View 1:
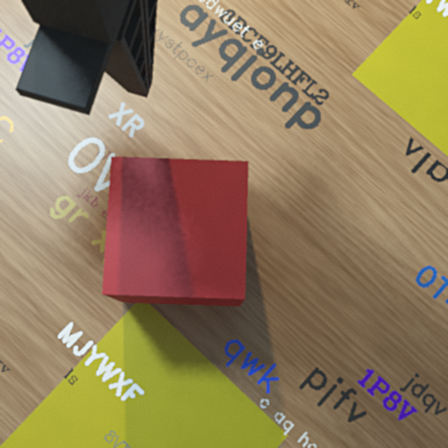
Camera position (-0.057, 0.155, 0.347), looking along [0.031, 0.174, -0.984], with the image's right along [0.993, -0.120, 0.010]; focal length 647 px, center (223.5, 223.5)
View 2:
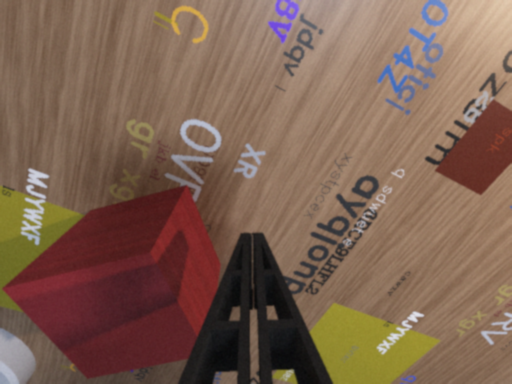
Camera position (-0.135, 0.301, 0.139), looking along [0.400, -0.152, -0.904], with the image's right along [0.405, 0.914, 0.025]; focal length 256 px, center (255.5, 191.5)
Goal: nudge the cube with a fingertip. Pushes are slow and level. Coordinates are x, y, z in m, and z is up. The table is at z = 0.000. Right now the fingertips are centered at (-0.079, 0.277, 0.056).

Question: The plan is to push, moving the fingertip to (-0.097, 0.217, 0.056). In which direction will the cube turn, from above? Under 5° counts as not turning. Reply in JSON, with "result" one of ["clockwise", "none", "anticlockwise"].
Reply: {"result": "anticlockwise"}

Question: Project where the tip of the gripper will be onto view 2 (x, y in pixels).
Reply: (98, 260)

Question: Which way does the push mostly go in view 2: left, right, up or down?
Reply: left

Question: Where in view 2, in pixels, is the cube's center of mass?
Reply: (141, 273)

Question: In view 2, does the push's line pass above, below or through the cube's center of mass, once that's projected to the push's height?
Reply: Above it

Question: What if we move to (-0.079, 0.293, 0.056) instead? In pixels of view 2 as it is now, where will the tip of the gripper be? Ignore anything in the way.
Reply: (291, 227)

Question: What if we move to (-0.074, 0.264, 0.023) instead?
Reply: (232, 220)

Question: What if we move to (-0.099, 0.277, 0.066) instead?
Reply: (226, 213)

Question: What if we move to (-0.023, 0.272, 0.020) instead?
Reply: (282, 276)
